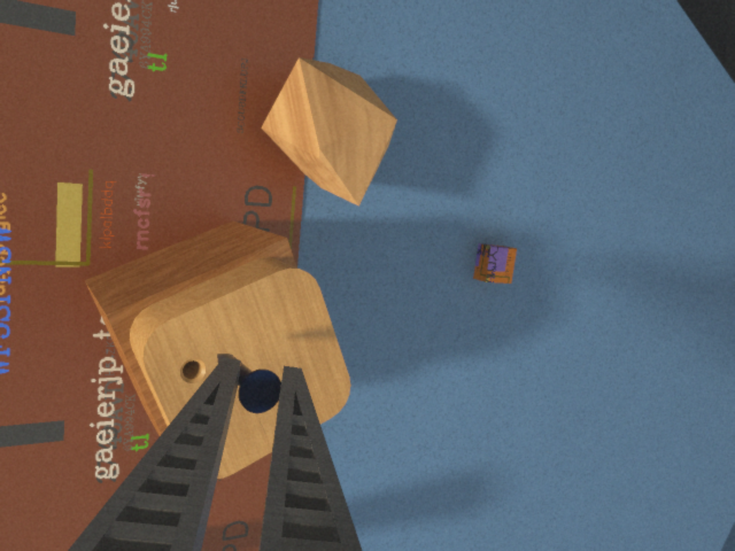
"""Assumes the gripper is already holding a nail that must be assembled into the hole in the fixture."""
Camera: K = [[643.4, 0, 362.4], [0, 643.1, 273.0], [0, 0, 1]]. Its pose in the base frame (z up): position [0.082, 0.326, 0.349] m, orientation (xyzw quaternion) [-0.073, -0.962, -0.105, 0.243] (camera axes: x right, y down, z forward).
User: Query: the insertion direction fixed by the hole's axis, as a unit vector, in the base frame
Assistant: [0.00, 0.00, -1.00]
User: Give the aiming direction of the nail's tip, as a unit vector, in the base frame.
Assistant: [0.03, -0.01, -1.00]
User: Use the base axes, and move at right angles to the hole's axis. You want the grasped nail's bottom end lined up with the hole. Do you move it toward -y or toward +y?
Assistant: +y
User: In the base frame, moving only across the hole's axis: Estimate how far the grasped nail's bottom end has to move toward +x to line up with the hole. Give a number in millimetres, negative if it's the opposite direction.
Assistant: 5.4
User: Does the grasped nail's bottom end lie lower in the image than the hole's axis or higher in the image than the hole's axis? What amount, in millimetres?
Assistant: 7.8 mm higher
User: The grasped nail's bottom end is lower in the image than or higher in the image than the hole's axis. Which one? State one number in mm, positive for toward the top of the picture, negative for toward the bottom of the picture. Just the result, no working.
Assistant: 7.8
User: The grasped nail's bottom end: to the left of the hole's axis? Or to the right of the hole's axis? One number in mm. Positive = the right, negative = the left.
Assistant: 4.7
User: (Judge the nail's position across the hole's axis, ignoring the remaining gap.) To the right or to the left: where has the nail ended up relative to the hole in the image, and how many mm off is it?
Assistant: To the right, 4.7 mm
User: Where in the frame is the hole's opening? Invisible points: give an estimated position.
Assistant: (193, 370)
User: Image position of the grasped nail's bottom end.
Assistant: (218, 354)
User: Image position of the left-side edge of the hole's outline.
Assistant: (183, 372)
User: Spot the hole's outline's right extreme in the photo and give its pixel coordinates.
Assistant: (202, 369)
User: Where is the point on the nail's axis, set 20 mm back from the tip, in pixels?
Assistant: (242, 375)
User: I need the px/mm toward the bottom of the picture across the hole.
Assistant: 3.1
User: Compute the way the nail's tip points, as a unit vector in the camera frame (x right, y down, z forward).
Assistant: [-0.51, -0.17, 0.84]
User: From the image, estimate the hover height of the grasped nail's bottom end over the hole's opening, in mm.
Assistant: 12.1
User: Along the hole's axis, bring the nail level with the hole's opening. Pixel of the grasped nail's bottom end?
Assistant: (206, 344)
